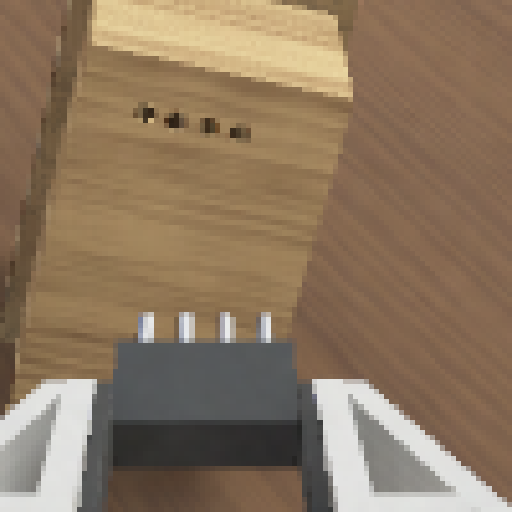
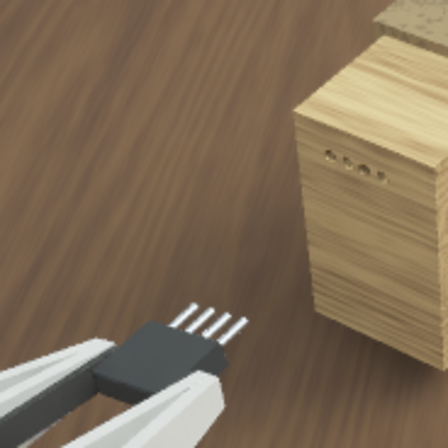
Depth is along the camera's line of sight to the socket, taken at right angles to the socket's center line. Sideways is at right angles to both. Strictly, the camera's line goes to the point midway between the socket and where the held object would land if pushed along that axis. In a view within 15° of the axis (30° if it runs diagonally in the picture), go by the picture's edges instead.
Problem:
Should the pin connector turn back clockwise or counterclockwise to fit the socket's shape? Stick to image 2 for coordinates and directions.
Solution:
clockwise
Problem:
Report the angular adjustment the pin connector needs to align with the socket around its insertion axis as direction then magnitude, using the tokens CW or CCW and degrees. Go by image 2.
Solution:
CW 13.2
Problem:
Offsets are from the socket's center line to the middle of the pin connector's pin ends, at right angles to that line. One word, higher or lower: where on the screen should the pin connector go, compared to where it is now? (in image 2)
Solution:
higher
